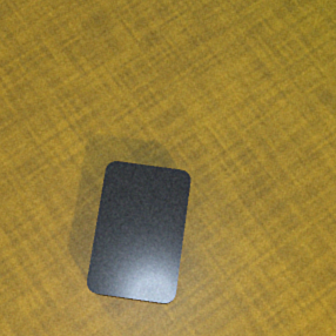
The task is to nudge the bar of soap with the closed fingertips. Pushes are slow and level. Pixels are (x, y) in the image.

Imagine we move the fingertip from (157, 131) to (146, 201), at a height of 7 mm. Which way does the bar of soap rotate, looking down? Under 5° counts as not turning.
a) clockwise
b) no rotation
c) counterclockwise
b

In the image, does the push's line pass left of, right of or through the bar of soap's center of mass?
Through it

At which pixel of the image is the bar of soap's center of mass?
(140, 233)

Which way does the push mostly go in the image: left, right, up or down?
down
